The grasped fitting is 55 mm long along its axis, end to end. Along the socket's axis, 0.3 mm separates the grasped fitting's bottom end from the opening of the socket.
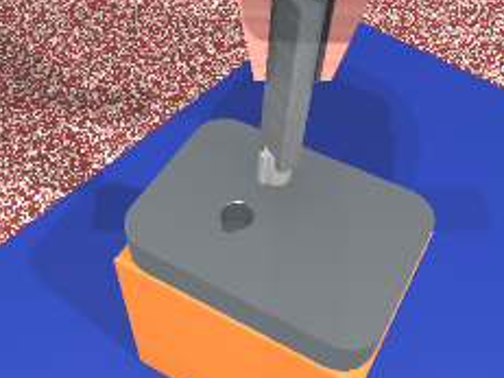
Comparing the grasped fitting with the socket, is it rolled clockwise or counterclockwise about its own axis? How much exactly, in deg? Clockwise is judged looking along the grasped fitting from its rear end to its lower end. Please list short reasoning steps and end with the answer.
Across its lower end, its midline runs from (261, 181) to (290, 168)
Matched to the socket, that would run from (268, 186) to (283, 164)
So it's rolled about 31° clockwise
=> clockwise, 31 degrees
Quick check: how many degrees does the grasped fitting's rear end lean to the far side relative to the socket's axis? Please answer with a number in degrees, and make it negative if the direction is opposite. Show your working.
If it were straight, the grasped fitting would be seen about 41° from end-on
It's seen about 39° from end-on
Its rear end leans 41 - 39 = 2° to the near side, so its lower end points to the far side
=> -2
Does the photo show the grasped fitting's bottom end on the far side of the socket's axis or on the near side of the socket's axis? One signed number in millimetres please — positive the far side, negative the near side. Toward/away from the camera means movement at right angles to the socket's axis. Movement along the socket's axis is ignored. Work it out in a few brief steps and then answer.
Lower end at (276, 174), socket at (236, 215)
Gap along the axis ≈ 0.3 mm
Pushed straight in, it lands at (276, 175)
Its miss has a component of 42.5 px to the far side
Scale that way ≈ 2.95 px/mm
Offset = 42.5 / 2.95 = 14.4 mm
=> 14.4
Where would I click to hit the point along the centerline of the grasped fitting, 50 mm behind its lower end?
(297, 14)
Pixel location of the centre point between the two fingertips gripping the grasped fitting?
(290, 70)
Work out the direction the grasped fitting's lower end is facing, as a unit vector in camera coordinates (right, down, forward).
[0.01, 0.56, 0.83]
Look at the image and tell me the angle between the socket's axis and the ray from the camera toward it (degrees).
37 degrees
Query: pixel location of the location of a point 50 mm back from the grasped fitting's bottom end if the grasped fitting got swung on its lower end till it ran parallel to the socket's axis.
(295, 9)
